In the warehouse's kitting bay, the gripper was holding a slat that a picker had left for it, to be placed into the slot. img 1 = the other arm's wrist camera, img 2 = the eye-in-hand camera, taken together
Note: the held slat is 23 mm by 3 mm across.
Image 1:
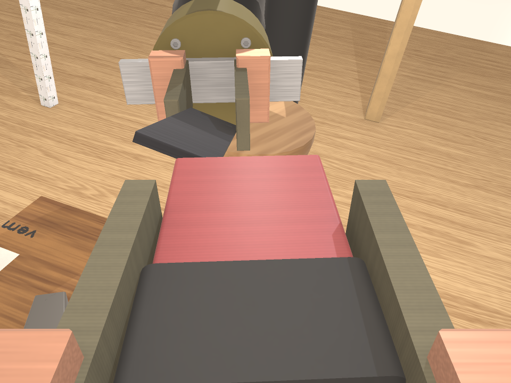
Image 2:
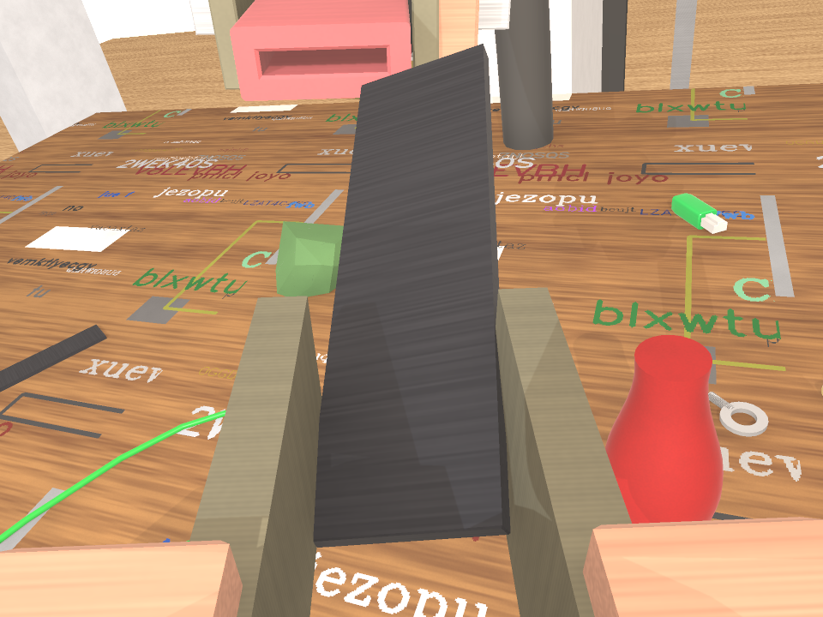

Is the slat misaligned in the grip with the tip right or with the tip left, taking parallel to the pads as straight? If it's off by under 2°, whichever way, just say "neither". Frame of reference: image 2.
Right
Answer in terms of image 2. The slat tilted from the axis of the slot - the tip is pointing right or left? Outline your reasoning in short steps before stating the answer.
Tip at [423, 71]
50 mm back along its center line: [413, 305]
If it were straight, that would be at [440, 199]
The difference has a component of 24.2 px left
At about 8.07 px/mm, that's 24.2 / 8.07 = 3.0 mm
Its rear end leans asin(3.0 / 50) = 3° that way, so its tip points right
Answer: Right
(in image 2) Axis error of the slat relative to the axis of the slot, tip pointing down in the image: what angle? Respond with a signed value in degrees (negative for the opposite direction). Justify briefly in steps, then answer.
Tip at [423, 71]
50 mm back along its center line: [413, 305]
If it were straight, that would be at [440, 199]
The difference has a component of 118.9 px down in the image
At about 6.9 px/mm, that's 118.9 / 6.9 = 17.2 mm
Its rear end leans asin(17.2 / 50) = 20° that way, so its tip points up in the image
Answer: -20
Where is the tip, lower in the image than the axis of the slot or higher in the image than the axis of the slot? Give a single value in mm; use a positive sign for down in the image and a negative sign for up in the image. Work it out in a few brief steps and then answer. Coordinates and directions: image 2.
Tip at [423, 71], slot at [323, 62]
Gap along the axis ≈ 12.0 mm
Pushed straight in, it lands at [420, 53]
Its miss has a component of 9.1 px up in the image
Scale that way ≈ 5.39 px/mm
Offset = 9.1 / 5.39 = 1.7 mm
Answer: -1.7
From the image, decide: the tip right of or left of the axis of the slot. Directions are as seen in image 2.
Right
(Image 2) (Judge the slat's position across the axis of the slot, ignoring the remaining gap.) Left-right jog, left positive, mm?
18.8 mm
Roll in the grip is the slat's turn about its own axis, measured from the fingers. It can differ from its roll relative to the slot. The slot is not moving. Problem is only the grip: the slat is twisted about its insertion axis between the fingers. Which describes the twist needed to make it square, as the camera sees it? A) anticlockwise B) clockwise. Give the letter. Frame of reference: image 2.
B
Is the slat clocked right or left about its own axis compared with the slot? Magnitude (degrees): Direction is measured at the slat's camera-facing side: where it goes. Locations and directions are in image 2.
22° left
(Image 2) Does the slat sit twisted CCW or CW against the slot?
It sits twisted 22° CCW.
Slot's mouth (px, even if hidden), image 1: [248, 180]
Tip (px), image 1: [175, 152]
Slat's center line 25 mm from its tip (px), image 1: [192, 138]
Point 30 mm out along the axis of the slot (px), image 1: [245, 124]
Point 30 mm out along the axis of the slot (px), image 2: [306, 117]
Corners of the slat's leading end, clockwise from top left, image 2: [361, 84], [483, 42], [488, 57], [368, 97]
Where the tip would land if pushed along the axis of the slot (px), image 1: [169, 178]
